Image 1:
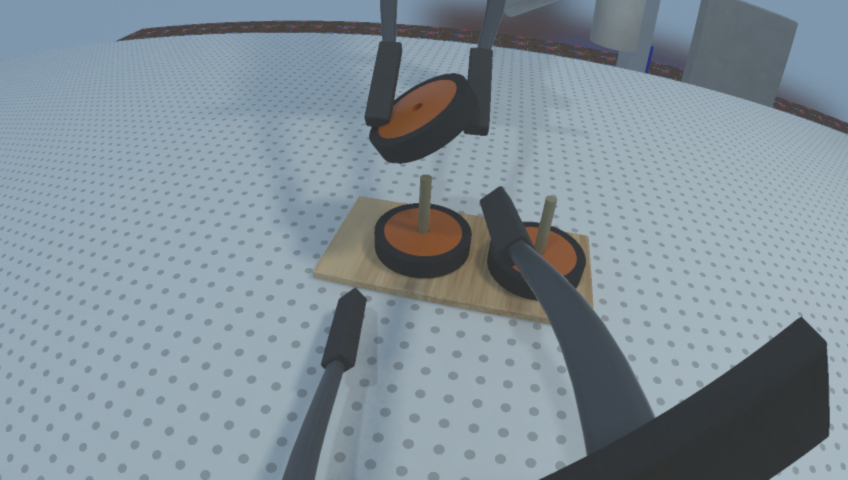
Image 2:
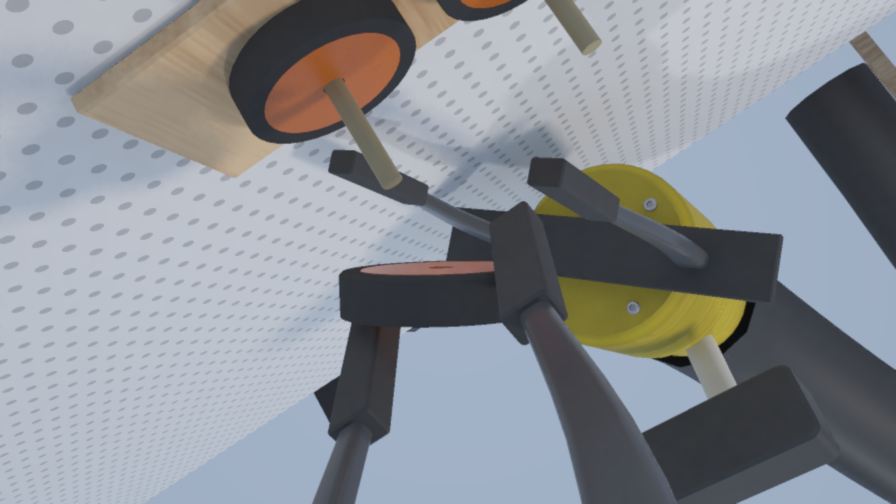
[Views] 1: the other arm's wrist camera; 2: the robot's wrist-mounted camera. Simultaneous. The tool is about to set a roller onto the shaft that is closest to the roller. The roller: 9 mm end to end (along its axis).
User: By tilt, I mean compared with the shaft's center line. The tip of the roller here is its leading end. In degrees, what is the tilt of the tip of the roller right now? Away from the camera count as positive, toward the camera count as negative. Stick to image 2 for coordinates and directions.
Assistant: -18°
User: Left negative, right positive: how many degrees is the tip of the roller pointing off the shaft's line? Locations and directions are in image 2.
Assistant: 29°
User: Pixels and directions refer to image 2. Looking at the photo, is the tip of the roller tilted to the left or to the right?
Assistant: To the right.
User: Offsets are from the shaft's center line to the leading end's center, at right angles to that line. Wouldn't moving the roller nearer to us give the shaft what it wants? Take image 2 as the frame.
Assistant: No
